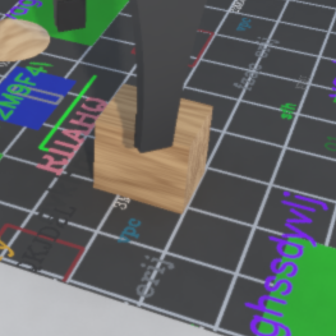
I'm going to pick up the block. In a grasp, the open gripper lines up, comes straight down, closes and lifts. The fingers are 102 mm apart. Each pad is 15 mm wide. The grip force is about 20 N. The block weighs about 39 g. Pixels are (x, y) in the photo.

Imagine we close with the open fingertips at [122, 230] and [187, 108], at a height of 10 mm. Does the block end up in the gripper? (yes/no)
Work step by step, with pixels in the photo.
Way in: clear.
The fingers overlap it by 30 mm from their tips.
Width at the pads: 34 mm
Once gripped, the pads press on it head-on.
Weight: about 39 g
Center of mass: [152, 147], 3 mm horizontally from the middle of where it's gripped
The pads can hold that.
Answer: yes
